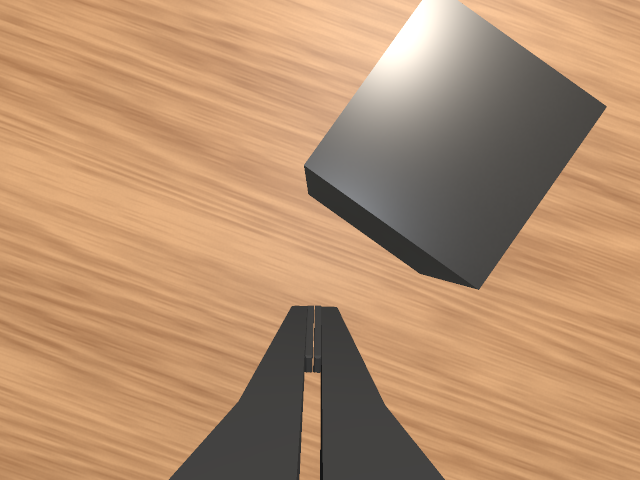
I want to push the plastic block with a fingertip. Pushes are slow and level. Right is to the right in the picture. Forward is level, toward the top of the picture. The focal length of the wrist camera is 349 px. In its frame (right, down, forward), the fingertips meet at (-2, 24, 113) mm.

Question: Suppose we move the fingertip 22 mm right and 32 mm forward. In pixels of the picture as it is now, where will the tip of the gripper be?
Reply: (382, 214)

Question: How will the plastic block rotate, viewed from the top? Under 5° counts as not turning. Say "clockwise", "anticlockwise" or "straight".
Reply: straight

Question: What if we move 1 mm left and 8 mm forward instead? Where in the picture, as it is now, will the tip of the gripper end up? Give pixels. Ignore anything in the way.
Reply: (309, 287)
